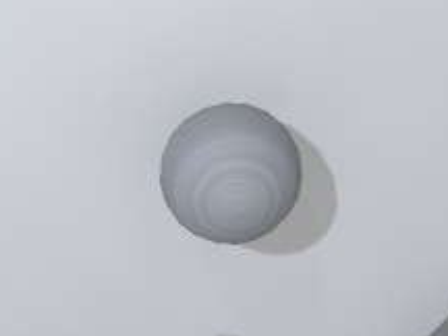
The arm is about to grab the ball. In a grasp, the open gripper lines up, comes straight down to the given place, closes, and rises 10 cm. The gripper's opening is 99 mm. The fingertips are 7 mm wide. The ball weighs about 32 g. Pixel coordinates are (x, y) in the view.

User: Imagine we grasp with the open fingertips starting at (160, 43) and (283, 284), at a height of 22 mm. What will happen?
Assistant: It's held firmly, and lifts cleanly.
